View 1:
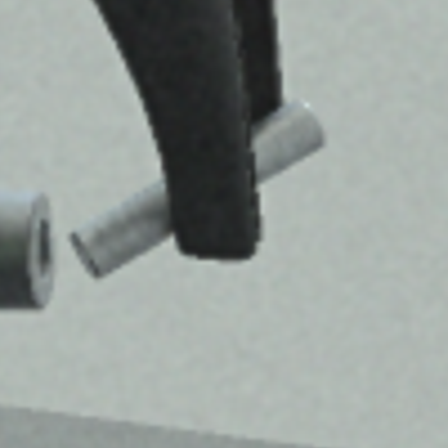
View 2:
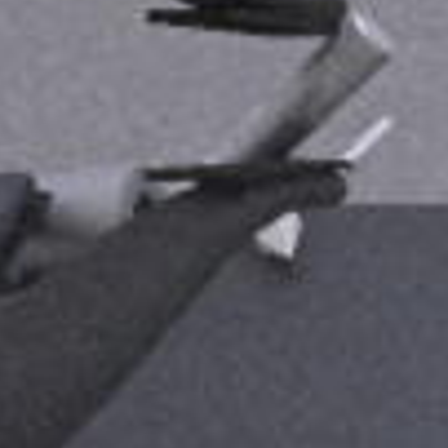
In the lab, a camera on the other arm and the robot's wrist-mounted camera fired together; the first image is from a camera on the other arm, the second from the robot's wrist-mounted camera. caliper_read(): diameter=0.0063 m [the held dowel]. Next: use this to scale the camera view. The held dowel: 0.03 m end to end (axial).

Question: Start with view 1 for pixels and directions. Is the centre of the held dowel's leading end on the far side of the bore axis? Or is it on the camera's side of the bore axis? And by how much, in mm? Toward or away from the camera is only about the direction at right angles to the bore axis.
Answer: far side, 1.2 mm
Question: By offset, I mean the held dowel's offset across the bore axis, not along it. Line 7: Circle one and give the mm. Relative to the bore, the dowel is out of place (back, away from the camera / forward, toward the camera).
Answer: Back, away from the camera, 1.2 mm
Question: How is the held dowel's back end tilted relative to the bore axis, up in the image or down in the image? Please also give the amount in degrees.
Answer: up, 29.0°
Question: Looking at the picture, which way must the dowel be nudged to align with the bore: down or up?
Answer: Up
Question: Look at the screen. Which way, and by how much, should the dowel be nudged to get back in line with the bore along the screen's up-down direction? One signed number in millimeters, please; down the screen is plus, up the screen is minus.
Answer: -0.9 mm
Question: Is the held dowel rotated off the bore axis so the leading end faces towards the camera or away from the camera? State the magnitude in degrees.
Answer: towards, 19.8°
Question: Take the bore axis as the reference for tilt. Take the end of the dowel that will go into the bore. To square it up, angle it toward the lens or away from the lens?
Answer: Away from the lens
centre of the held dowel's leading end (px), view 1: (82, 257)
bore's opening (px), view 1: (44, 250)
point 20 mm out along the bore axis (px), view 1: (226, 246)
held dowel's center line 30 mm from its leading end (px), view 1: (308, 123)
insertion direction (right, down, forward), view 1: [-0.98, 0.02, 0.20]
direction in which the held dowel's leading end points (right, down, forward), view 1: [-0.86, 0.50, -0.13]
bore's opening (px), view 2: (148, 220)
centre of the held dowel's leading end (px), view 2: (186, 216)
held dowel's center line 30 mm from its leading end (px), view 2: (374, 35)
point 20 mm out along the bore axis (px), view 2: (315, 200)
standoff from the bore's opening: 4.0 mm
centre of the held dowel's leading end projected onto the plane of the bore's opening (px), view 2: (153, 219)
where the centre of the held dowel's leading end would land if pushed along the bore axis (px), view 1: (46, 257)
